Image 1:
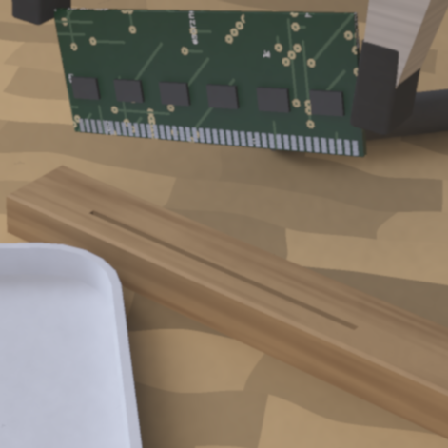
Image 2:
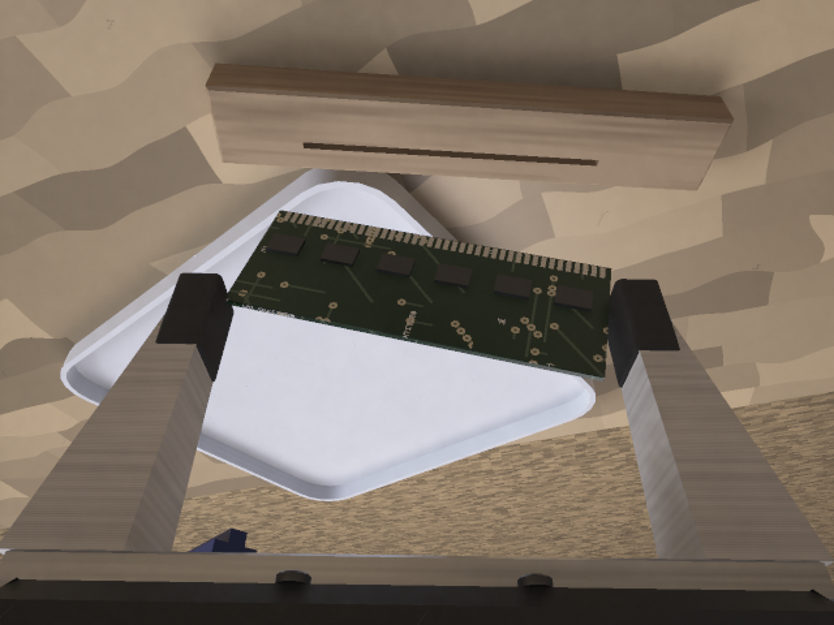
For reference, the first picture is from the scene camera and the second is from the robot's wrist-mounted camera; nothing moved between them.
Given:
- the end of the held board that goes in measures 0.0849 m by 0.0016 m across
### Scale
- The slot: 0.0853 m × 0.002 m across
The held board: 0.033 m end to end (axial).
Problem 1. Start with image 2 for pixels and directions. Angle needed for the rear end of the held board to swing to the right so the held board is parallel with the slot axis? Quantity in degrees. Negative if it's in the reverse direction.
13
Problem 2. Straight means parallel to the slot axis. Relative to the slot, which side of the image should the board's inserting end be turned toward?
Left
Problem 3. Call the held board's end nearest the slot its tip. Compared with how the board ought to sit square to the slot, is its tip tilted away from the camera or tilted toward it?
Away from the camera
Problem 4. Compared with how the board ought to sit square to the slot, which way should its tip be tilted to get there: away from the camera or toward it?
Toward it
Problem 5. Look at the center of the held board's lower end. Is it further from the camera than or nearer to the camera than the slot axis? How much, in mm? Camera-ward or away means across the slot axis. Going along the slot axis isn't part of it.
0.5 mm further
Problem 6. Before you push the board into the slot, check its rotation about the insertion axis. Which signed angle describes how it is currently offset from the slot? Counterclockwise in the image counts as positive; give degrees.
+3°
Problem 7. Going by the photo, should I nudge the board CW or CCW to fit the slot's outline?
Nudge it 3° CW.
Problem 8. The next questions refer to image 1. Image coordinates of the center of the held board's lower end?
[209, 142]
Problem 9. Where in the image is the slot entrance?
[215, 266]
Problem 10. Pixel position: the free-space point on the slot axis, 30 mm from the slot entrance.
[224, 165]
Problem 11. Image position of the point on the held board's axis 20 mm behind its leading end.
[199, 64]
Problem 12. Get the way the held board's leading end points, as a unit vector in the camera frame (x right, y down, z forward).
[0.15, 0.87, 0.47]
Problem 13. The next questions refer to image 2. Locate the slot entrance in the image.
[452, 154]
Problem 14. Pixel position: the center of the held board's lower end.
[438, 239]
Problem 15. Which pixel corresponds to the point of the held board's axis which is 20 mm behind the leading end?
[419, 296]
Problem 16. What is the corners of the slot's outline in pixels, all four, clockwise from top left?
[308, 142], [593, 159], [591, 165], [309, 148]
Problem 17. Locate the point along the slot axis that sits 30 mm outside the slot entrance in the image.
[455, 223]
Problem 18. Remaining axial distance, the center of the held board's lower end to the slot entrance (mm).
35.3 mm
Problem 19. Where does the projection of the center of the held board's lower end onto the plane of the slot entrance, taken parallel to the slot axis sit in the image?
[437, 156]
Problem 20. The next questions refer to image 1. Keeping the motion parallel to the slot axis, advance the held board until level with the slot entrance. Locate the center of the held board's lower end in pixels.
[200, 262]
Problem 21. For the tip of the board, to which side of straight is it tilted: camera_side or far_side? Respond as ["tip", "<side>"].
["tip", "camera_side"]
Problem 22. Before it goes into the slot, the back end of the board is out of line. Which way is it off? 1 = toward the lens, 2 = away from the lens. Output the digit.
2
